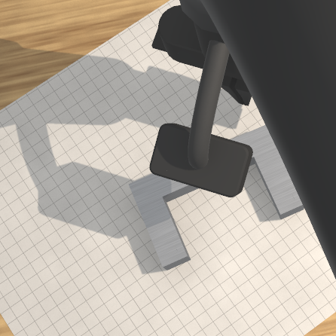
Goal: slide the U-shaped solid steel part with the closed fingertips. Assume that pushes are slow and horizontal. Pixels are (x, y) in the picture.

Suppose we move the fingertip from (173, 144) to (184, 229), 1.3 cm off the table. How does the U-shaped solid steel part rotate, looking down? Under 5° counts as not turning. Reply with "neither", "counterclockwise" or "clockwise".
counterclockwise

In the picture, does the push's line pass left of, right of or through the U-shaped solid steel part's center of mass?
Left of it

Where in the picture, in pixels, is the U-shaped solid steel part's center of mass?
(212, 186)

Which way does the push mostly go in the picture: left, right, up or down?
down
